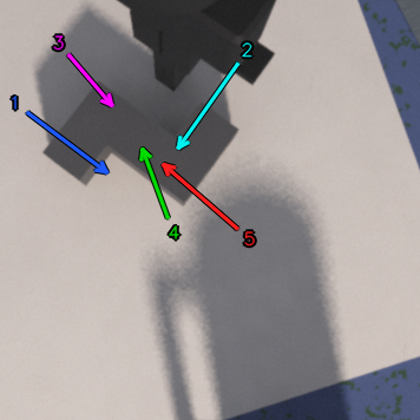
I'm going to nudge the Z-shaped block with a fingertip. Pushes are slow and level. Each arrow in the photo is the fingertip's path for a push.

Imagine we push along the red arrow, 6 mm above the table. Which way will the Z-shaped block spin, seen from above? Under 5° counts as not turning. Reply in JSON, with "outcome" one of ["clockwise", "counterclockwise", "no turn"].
{"outcome": "no turn"}
